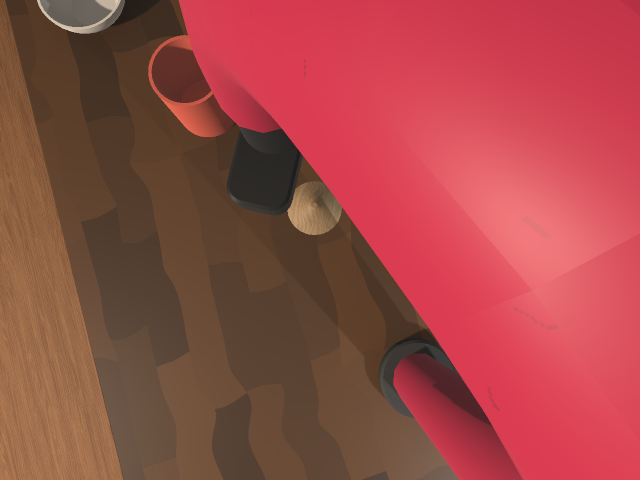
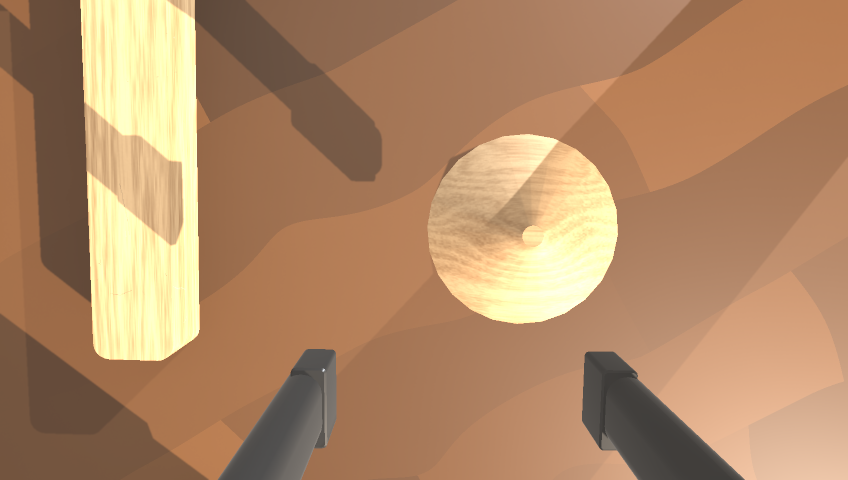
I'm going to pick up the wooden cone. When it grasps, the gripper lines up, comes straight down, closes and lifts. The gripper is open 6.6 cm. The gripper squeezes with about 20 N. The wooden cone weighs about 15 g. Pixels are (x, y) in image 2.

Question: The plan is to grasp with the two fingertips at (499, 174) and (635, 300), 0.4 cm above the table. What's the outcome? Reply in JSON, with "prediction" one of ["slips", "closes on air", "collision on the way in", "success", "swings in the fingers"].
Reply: {"prediction": "collision on the way in"}
